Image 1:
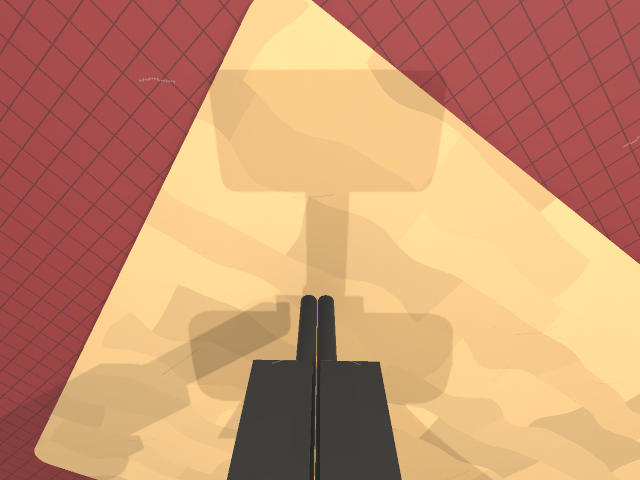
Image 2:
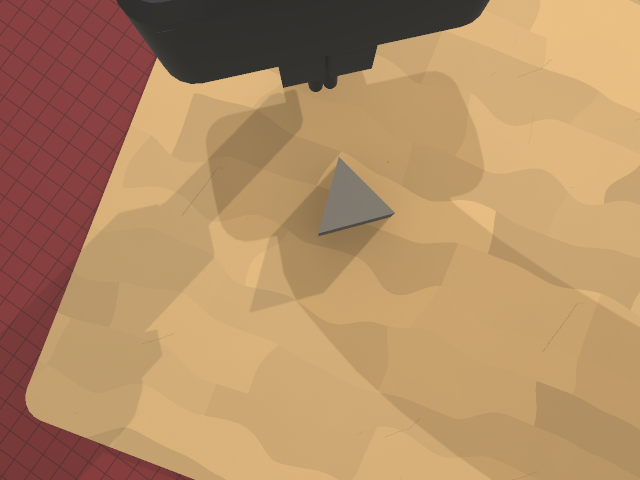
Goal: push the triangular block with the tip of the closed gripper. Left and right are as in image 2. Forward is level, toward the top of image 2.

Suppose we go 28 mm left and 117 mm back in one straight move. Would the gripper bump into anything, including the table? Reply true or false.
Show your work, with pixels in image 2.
Path of the gripper's tip: (319, 70) to (251, 347)
Height above the table: 10 mm to 10 mm
Nothing is in the way.
Answer: false
